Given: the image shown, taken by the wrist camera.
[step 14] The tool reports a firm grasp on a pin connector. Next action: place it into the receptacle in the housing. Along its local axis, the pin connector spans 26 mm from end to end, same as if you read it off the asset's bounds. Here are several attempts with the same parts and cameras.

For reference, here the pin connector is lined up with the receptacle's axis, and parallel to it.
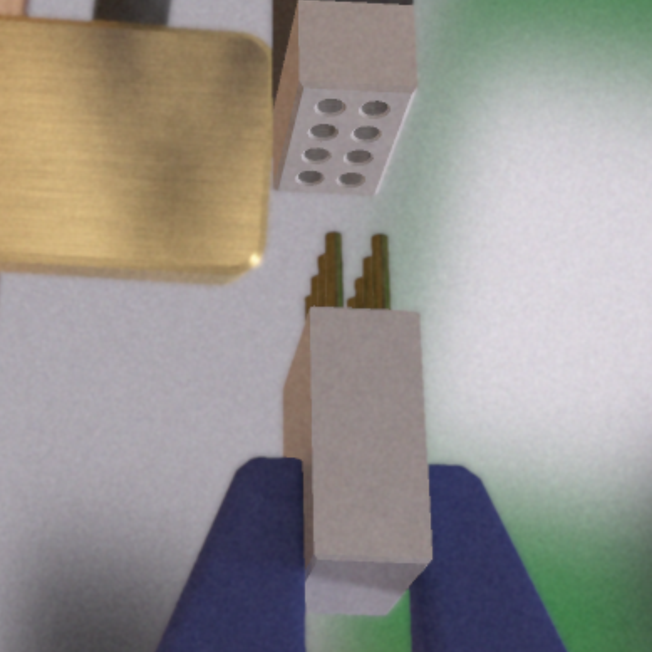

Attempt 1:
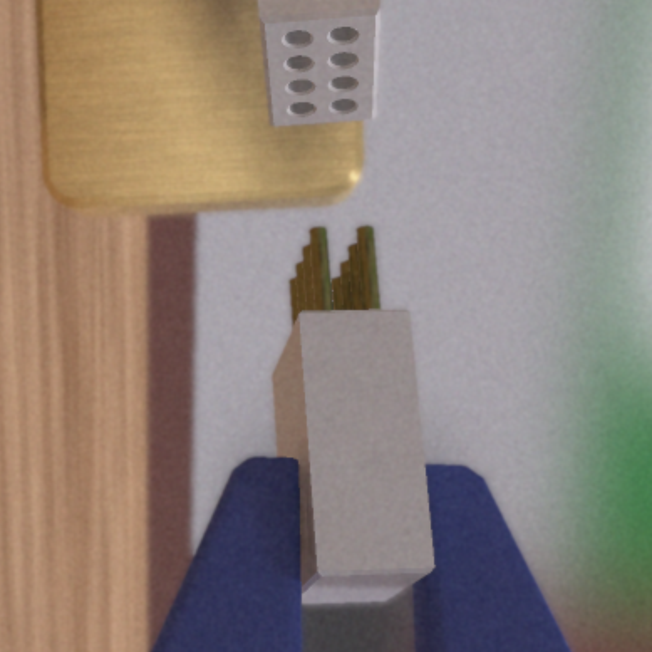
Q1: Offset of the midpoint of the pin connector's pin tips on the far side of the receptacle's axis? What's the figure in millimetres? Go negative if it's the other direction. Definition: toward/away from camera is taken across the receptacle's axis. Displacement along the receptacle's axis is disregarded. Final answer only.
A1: 0
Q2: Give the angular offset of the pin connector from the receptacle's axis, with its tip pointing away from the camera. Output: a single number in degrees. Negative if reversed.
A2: -4
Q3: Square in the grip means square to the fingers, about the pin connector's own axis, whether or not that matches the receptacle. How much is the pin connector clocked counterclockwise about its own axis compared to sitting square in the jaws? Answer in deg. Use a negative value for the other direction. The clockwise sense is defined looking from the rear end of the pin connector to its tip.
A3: 0
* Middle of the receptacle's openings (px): (321, 74)

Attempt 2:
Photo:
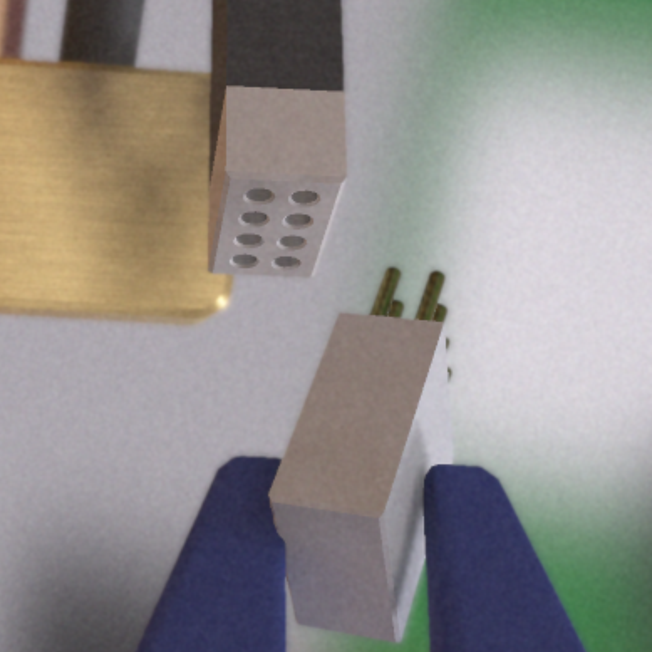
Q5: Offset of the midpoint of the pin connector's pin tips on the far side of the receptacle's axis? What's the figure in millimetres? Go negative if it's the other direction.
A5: 6
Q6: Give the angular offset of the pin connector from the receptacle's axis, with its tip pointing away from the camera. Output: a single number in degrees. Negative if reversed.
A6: 20
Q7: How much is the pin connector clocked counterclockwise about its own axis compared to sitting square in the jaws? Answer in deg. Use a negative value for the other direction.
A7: 15
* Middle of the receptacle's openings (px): (273, 231)

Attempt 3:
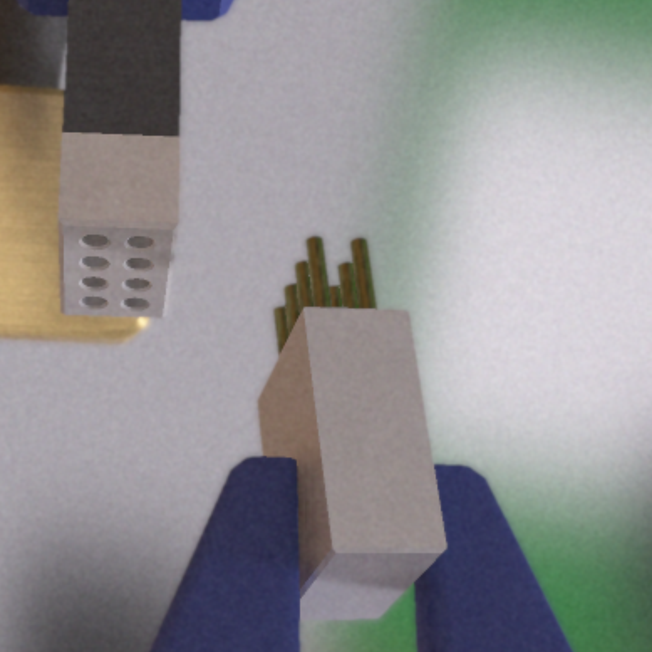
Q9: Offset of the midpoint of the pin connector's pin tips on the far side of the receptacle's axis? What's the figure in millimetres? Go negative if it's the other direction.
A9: -1
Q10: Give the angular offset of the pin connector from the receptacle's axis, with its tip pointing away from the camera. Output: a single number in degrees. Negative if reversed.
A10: 3
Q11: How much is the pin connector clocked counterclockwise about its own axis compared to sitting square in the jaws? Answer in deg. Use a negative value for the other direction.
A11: -6
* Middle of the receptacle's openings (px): (115, 274)

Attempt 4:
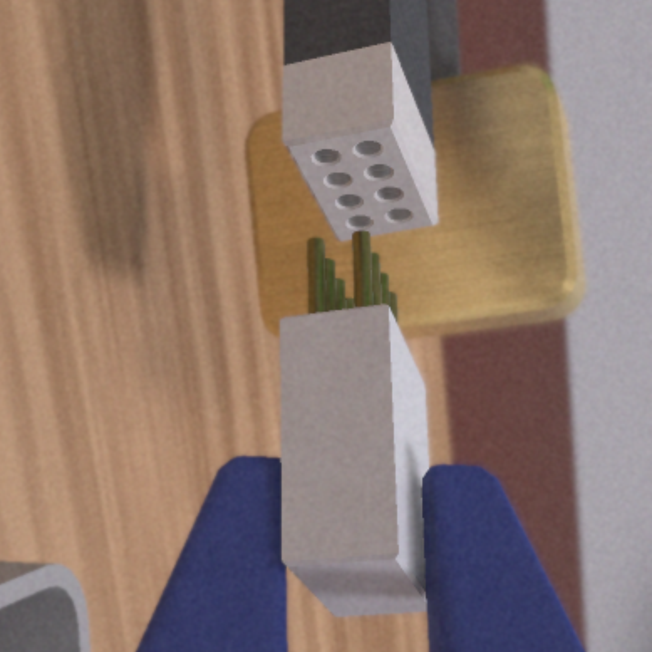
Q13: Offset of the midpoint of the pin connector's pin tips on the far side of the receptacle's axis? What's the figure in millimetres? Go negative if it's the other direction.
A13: -5
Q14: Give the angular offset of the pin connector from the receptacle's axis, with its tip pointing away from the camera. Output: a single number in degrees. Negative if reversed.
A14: -3
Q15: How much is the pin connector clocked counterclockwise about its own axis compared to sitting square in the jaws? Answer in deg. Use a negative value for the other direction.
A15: 23
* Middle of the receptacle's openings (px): (363, 187)

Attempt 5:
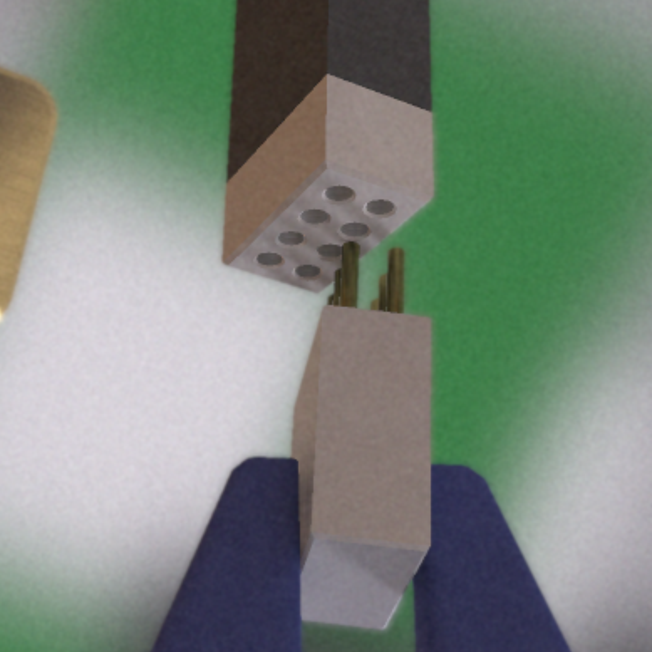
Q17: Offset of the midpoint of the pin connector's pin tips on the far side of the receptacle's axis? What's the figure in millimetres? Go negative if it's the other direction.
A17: 7
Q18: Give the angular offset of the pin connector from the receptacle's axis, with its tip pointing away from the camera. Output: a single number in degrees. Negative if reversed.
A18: 5
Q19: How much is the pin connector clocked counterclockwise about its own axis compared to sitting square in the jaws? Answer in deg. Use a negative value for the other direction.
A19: 0
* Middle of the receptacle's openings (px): (322, 235)

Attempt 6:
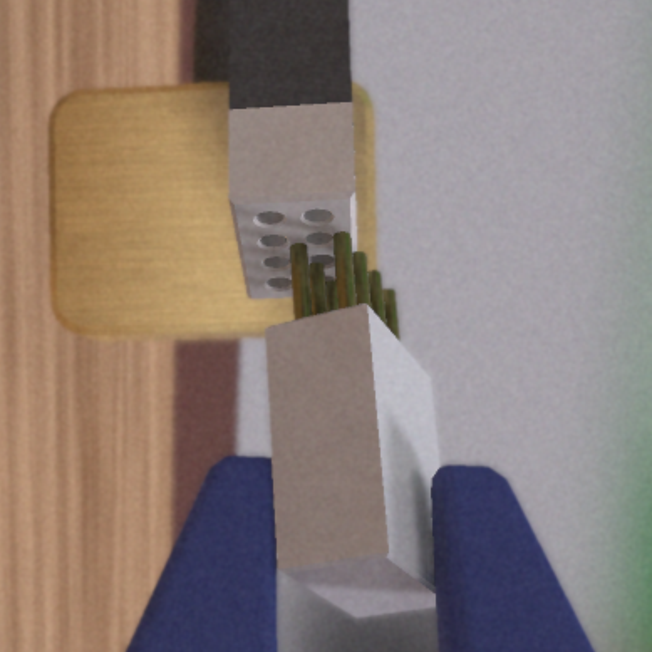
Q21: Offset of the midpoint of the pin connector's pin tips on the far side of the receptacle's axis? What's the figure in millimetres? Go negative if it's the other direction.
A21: 3
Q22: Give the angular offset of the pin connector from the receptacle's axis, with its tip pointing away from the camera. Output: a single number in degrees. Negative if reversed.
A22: 0
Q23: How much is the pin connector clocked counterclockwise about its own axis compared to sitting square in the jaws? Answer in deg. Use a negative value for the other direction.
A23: 30
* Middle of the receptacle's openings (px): (297, 252)

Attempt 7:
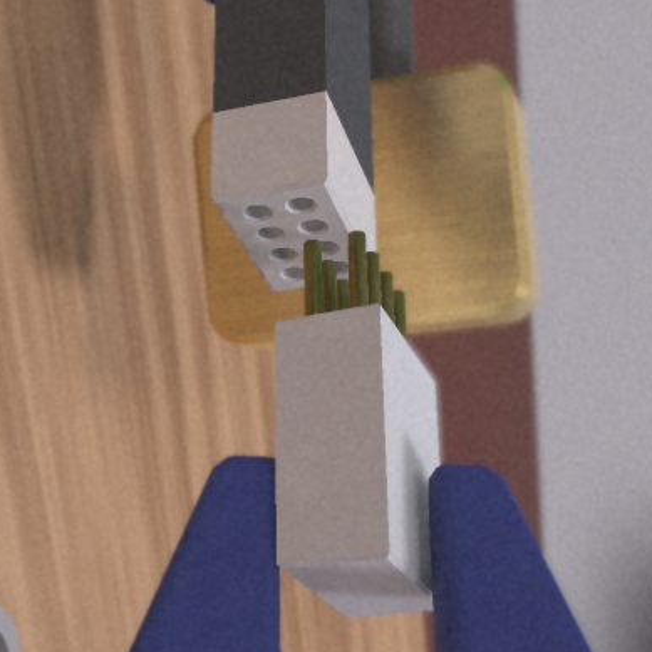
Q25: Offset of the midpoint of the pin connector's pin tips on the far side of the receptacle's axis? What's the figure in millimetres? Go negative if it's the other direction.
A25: -1
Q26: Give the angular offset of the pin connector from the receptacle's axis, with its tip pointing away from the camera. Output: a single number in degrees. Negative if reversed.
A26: -1
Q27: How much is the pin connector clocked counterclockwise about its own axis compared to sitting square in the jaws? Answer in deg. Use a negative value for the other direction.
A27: 28
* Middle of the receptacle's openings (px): (297, 241)
